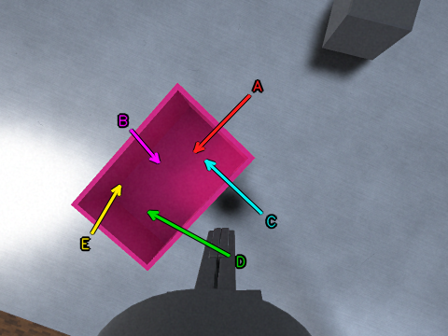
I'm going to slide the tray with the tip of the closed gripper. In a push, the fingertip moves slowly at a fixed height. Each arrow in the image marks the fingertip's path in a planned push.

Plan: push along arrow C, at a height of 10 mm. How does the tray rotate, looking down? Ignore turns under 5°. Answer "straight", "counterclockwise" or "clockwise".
counterclockwise
